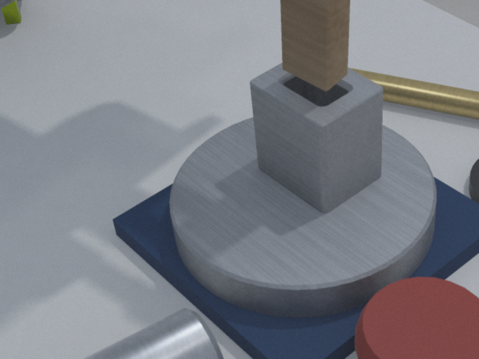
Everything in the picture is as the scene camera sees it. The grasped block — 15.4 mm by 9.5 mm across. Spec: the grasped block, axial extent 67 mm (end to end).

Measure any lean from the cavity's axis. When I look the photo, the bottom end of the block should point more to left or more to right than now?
right
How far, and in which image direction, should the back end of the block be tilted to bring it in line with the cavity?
2° to the left
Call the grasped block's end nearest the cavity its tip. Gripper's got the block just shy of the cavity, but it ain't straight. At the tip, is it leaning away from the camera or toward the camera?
Away
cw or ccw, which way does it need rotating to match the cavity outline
cw
